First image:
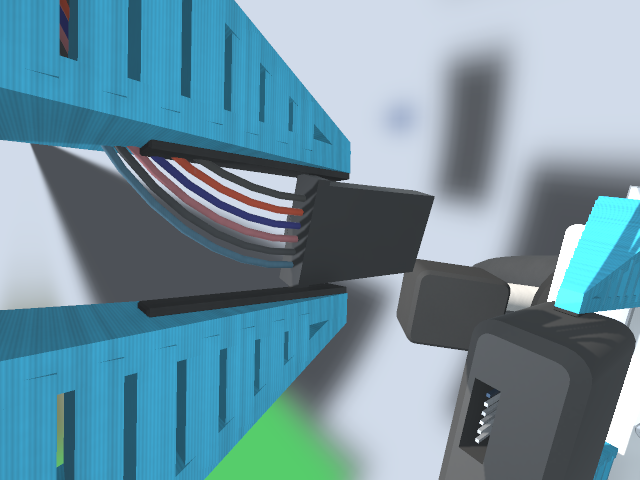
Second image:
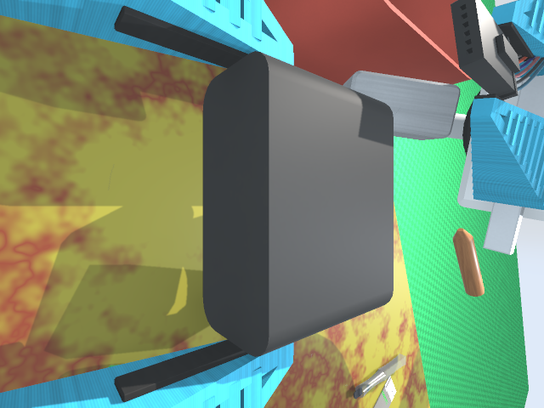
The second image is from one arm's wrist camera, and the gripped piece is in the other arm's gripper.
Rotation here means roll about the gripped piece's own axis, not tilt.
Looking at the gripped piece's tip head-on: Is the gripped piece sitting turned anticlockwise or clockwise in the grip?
Anticlockwise

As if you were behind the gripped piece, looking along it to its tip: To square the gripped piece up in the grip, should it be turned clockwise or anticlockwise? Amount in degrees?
Anticlockwise, 18°
